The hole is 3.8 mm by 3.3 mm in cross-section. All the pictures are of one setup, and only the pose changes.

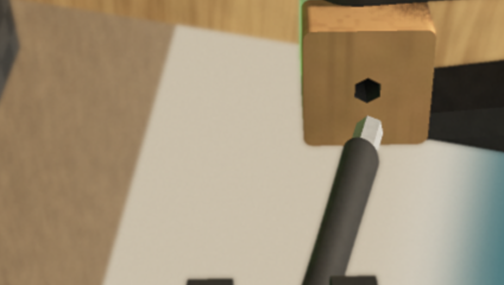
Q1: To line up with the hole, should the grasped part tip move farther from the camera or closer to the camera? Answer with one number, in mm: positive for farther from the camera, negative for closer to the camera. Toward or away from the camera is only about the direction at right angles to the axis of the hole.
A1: -2.6

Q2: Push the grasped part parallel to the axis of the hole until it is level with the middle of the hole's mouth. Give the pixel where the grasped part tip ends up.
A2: x=367, y=107

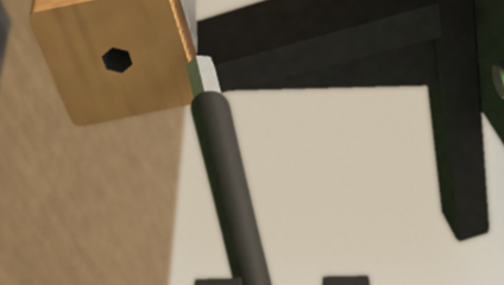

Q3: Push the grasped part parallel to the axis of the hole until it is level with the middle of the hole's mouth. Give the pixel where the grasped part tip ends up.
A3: x=199, y=56

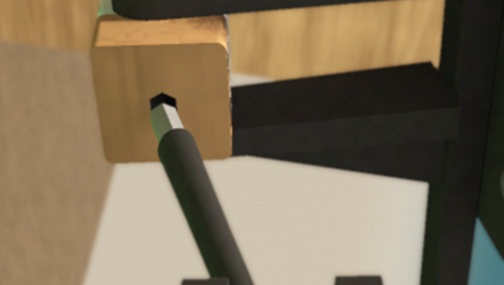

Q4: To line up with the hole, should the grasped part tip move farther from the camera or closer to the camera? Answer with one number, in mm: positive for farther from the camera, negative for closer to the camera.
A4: 0.0

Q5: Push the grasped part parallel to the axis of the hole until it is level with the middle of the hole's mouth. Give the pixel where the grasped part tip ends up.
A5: x=163, y=105

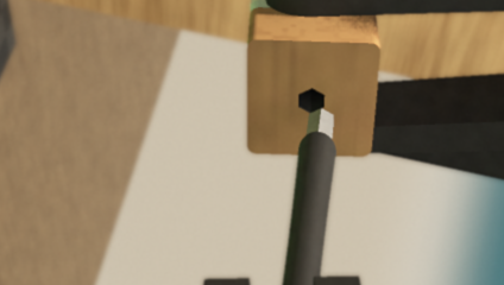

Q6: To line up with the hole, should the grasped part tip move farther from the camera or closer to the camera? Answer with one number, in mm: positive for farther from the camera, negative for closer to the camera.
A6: -1.0

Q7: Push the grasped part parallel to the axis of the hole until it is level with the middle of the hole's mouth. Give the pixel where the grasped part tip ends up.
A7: x=320, y=107

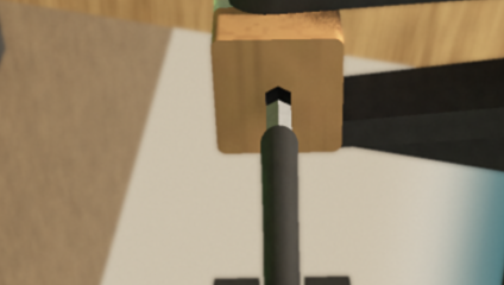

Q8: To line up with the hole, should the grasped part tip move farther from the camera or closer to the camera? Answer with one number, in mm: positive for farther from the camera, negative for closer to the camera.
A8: 0.0

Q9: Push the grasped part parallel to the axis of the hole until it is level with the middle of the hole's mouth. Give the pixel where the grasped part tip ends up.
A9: x=278, y=98

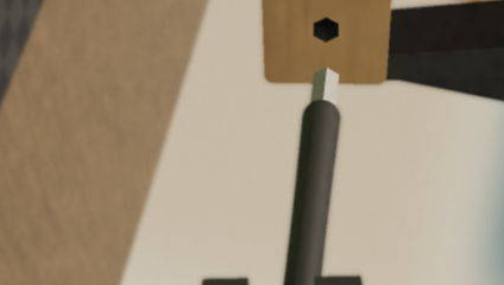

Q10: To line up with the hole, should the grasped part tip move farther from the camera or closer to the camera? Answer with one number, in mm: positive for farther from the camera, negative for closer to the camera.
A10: 0.0

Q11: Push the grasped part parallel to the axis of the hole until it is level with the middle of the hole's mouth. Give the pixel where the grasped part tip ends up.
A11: x=326, y=30

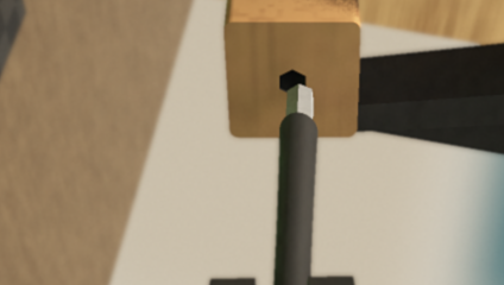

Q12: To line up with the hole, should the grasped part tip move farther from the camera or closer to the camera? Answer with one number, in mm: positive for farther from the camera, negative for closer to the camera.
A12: -1.0

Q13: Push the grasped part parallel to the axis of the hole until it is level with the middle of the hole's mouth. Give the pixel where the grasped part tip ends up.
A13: x=300, y=89
